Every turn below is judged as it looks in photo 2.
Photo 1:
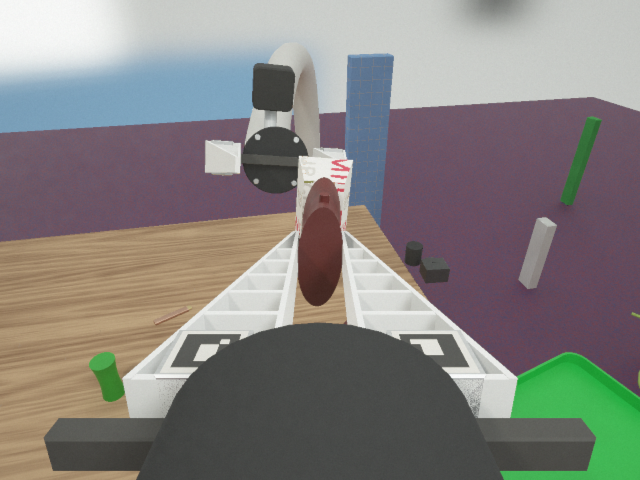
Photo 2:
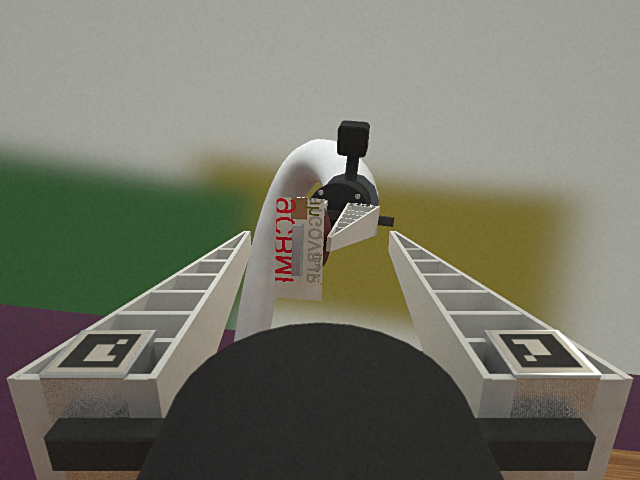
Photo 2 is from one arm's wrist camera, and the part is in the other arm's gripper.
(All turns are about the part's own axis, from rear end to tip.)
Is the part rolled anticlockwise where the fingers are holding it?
Yes

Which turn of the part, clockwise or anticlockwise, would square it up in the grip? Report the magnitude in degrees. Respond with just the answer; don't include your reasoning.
Clockwise, 4°
